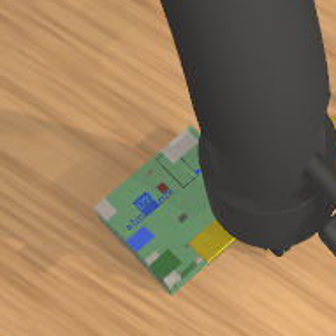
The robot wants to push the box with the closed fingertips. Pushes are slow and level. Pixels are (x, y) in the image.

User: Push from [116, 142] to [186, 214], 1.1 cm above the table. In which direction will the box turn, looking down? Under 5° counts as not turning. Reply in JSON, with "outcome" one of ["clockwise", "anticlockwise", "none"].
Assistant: {"outcome": "none"}
